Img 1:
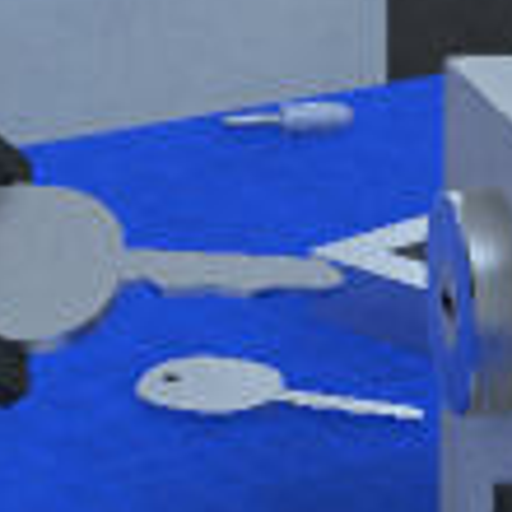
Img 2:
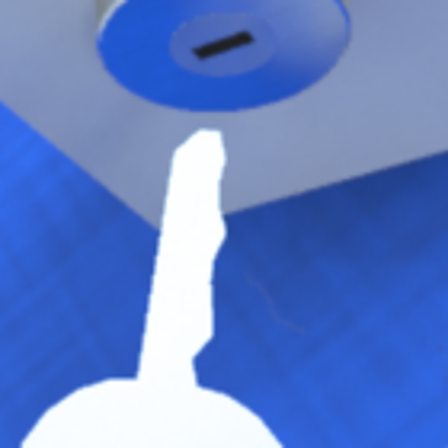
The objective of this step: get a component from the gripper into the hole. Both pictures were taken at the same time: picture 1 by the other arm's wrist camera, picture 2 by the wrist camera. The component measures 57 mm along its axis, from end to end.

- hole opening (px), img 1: (447, 302)
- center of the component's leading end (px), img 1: (342, 283)
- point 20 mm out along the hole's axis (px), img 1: (294, 308)
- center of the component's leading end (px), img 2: (209, 136)
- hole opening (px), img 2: (223, 45)
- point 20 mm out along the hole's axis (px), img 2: (233, 196)
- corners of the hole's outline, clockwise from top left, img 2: (190, 48), (246, 29), (256, 41), (200, 60)
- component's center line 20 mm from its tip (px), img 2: (183, 305)
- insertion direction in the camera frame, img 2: [-0.03, -0.88, 0.48]
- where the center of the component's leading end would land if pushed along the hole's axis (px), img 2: (203, 35)
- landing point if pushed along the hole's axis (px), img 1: (445, 278)
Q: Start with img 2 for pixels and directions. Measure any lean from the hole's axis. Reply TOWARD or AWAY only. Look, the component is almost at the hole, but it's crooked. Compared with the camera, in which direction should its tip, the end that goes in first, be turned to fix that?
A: AWAY
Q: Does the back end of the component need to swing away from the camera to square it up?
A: No
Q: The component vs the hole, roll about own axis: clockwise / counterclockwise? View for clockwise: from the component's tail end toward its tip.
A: clockwise
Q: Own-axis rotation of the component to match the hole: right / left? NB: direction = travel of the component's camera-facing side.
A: left
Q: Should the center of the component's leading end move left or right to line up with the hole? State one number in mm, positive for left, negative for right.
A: -2.2
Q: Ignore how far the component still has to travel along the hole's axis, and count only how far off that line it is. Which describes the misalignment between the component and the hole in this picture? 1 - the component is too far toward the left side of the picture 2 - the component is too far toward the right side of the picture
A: 1
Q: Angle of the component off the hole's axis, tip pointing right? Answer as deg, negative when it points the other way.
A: 11
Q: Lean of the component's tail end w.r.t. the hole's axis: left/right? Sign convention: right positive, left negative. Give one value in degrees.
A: -11
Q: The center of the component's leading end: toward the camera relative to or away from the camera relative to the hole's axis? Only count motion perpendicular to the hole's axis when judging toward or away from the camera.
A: toward
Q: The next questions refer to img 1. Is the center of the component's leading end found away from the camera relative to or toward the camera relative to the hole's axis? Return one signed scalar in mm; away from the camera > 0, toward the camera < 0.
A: 0.1
